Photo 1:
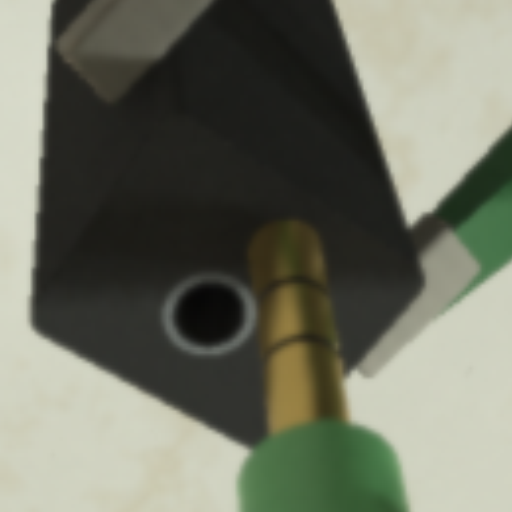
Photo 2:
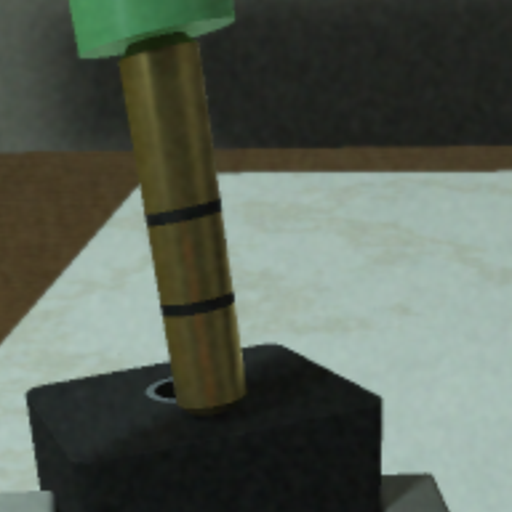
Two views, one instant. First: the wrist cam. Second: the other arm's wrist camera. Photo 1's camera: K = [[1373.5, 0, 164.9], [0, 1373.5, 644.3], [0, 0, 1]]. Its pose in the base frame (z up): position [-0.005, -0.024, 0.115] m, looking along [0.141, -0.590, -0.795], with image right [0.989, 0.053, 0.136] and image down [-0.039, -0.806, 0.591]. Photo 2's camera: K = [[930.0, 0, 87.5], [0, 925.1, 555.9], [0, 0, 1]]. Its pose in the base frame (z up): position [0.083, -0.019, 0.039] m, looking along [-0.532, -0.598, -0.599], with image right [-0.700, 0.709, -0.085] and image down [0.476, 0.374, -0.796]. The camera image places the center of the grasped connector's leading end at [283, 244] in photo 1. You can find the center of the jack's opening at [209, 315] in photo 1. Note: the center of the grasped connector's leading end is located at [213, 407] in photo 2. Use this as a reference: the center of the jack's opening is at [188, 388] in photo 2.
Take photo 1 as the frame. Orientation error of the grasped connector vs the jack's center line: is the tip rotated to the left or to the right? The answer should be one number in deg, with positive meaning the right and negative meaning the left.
1
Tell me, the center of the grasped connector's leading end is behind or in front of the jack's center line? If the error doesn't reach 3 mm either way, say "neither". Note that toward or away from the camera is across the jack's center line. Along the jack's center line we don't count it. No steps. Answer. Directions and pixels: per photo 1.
in front
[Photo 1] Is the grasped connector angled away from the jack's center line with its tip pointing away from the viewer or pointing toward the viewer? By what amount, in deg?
7° toward
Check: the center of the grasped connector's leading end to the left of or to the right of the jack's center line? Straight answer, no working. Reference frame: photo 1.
right
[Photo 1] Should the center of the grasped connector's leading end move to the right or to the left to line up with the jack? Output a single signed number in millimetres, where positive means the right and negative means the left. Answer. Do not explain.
-8
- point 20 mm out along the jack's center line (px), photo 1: [223, 442]
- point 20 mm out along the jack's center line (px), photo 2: [173, 176]
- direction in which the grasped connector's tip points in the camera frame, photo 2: [0.20, 0.90, 0.38]
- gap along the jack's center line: 1 mm
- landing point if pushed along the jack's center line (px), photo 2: [214, 418]
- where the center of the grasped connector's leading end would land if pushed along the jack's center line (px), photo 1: [282, 238]
